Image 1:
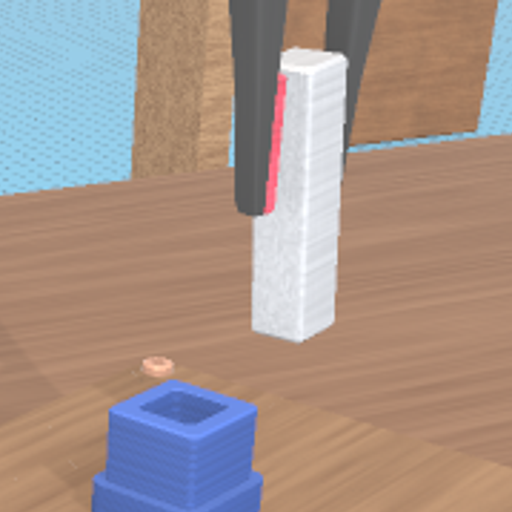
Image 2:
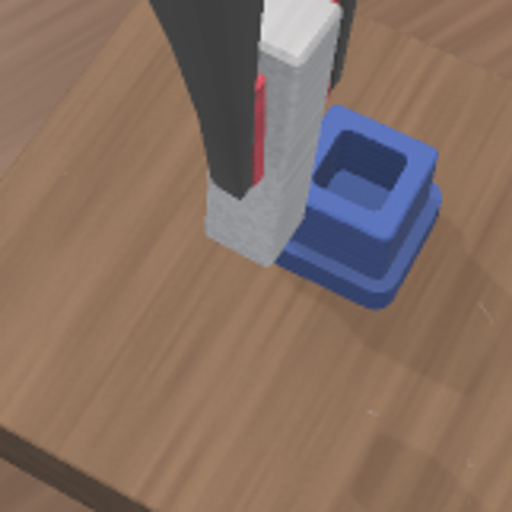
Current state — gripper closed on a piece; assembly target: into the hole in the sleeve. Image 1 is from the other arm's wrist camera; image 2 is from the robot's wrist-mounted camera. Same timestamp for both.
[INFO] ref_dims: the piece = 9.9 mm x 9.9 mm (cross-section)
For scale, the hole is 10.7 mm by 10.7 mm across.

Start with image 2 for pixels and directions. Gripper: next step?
Tilt the piece's rear end 4° left and 3° to the near side, pivoting on its tip. Move the piece 13.7 mm right and 15.5 mm to the far side. Then guide it straight in.

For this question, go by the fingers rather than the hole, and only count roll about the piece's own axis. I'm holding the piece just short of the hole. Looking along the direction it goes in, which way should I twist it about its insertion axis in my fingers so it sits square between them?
Clockwise

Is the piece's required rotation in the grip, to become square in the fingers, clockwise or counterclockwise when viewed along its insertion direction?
Clockwise

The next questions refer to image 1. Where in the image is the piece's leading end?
(292, 329)

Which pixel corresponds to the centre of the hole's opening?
(183, 406)

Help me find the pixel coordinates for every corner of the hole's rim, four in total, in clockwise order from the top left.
(135, 407), (176, 388), (231, 405), (191, 425)

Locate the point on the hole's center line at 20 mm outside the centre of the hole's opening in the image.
(193, 280)

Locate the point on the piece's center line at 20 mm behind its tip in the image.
(297, 202)

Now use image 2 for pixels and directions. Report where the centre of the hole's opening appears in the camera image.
(360, 168)

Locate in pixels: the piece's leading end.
(254, 226)

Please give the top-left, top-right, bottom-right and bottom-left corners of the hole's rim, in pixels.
(343, 126), (411, 156), (378, 213), (309, 181)

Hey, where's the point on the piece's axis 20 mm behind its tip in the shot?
(266, 134)

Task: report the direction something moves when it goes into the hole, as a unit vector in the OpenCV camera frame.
[0.01, 0.45, 0.89]

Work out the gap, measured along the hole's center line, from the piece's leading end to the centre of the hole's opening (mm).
8.7

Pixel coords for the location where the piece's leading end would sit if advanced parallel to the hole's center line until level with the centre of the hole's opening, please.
(254, 258)

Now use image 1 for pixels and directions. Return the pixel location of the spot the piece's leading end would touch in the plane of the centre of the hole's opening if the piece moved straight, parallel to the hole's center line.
(286, 382)
